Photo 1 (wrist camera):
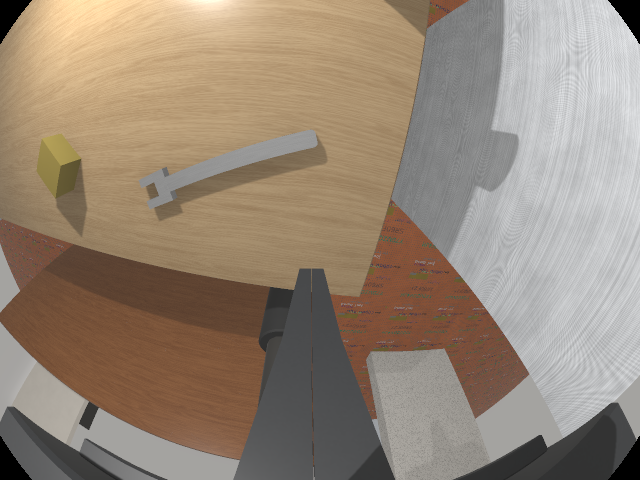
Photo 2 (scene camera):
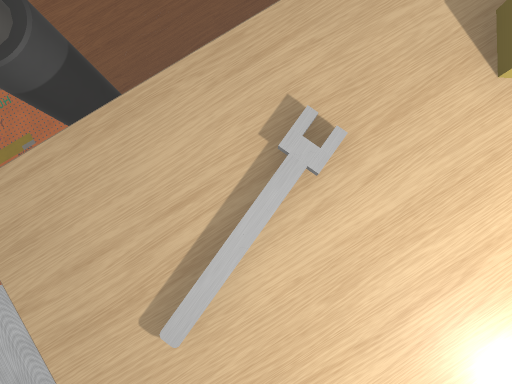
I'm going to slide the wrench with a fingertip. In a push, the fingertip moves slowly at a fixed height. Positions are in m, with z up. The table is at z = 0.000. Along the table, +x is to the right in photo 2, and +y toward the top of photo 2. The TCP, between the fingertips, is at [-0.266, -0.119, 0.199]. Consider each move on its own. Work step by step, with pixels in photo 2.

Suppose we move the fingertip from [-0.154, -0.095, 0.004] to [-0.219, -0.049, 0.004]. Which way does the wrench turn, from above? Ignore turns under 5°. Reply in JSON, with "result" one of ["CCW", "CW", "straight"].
Center of mass: [257, 217]
Path: [262, 267] to [192, 216]
Looking along the push, its line passes 0.034 m left of the center of mass.
Pushing on the left turns it clockwise.
Answer: {"result": "CW"}

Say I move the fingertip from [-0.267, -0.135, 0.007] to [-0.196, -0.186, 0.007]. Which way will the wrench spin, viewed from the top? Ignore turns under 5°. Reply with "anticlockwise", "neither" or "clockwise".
Center of mass: [257, 217]
Path: [135, 313] to [214, 374]
Looking along the push, its line passes 0.132 m right of the center of mass.
Pushing on the right turns it counterclockwise.
Answer: anticlockwise

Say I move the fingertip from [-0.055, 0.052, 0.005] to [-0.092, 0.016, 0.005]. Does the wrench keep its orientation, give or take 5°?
Center of mass: [257, 217]
Path: [367, 109] to [329, 147]
The line of the push goes through the center of mass.
That leaves almost no lever to turn it.
Answer: Yes.
